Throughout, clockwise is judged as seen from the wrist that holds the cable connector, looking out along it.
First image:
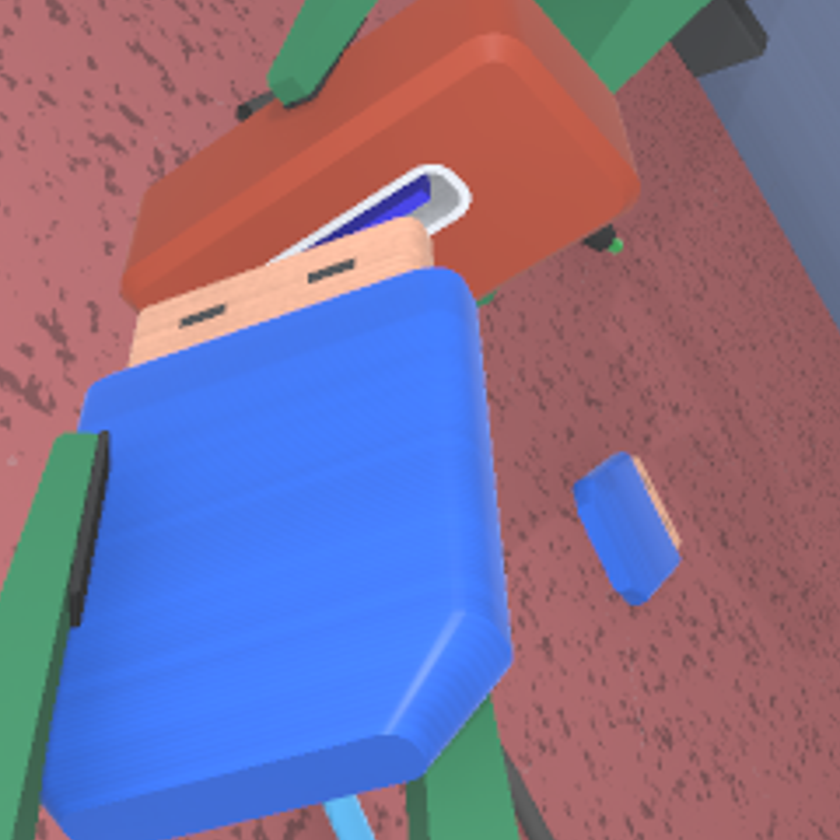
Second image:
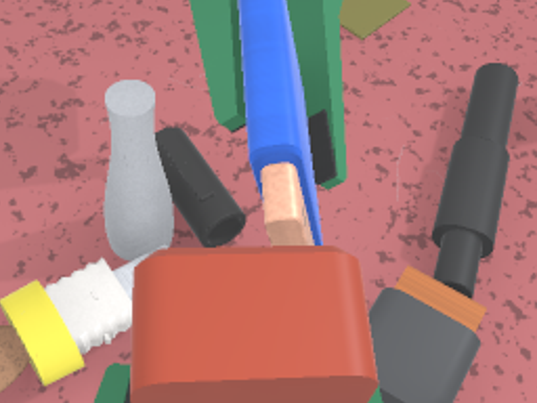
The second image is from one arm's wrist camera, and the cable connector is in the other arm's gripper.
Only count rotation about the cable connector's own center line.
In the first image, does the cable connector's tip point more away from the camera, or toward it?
Away
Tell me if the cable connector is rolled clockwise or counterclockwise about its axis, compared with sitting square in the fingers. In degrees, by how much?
30.2 degrees counterclockwise
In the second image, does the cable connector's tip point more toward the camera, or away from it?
Toward
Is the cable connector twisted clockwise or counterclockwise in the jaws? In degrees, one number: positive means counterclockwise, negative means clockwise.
30.2
